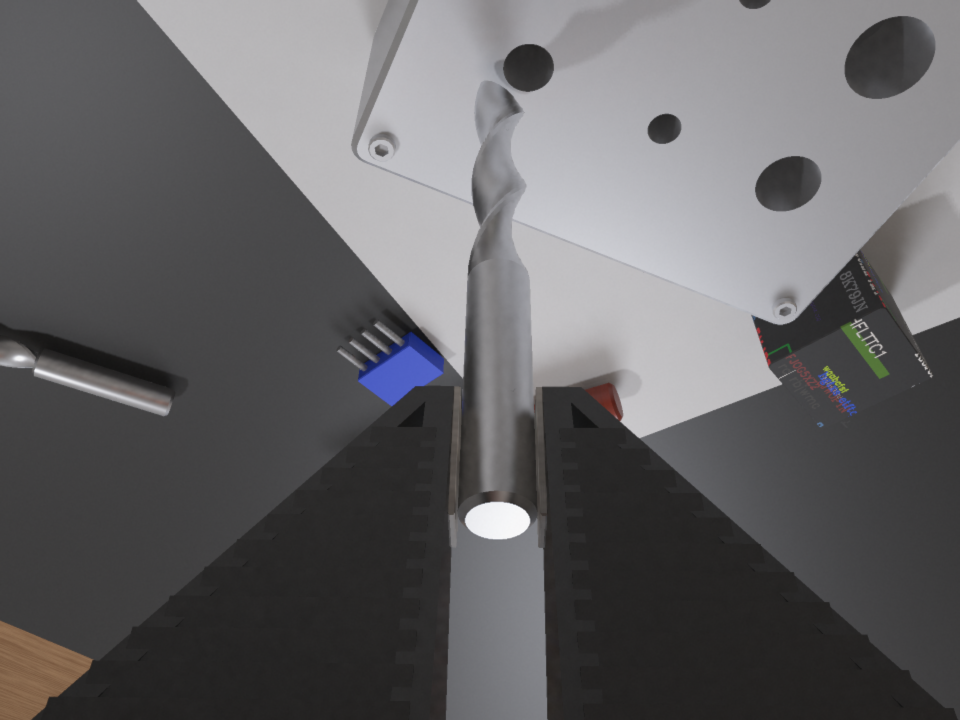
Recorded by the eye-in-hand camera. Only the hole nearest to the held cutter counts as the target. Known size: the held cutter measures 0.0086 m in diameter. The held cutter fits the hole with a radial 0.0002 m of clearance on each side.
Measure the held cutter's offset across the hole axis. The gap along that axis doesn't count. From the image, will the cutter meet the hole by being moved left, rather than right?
No
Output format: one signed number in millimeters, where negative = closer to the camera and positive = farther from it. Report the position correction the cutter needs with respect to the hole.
-3.1
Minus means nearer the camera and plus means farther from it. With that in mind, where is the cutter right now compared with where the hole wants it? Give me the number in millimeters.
+3.1 mm
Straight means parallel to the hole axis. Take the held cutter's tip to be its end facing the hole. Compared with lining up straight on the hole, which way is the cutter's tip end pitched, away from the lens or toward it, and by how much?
Toward the lens, 2.7°
